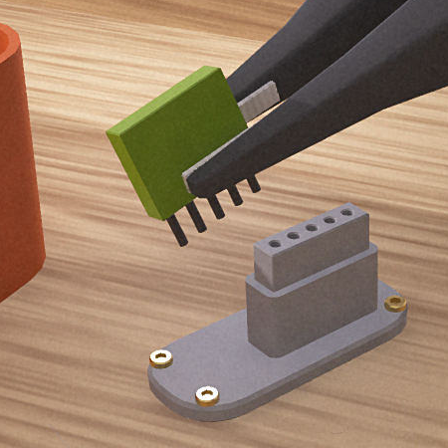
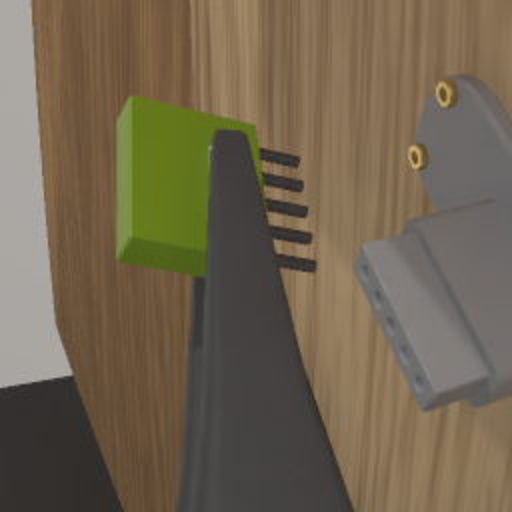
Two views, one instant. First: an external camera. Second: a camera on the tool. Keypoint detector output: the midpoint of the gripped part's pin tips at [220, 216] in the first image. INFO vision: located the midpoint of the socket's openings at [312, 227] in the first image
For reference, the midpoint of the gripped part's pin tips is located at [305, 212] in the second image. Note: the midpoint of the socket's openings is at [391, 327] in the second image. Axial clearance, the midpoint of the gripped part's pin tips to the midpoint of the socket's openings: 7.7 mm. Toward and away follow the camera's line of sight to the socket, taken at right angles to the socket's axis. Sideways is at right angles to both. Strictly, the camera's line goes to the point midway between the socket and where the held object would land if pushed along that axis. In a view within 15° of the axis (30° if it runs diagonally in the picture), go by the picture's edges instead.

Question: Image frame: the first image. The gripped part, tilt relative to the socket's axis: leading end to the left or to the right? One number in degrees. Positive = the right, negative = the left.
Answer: 21
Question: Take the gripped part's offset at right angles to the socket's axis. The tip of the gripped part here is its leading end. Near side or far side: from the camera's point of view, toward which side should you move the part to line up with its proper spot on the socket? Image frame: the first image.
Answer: Far side
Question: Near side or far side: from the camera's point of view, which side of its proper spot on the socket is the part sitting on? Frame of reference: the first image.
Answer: Near side
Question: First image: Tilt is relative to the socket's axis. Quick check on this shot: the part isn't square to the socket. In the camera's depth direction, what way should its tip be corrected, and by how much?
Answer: Away from the camera, 3°
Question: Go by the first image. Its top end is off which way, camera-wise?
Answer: Away from the camera.
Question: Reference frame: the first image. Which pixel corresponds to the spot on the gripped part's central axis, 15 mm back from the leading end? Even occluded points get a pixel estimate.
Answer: [192, 157]
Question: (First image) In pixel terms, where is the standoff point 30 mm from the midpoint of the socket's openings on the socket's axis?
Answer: [310, 104]
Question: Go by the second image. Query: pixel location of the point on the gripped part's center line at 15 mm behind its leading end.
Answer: [215, 193]
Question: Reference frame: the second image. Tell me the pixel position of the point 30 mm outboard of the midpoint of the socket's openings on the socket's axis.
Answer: [202, 375]
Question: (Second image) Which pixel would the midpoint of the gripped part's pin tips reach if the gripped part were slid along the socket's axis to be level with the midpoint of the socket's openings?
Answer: [350, 202]
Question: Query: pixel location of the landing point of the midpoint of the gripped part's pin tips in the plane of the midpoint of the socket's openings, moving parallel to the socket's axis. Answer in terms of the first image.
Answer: [222, 247]
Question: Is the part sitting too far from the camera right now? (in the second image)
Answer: Yes
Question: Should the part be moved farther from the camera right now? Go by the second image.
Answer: No
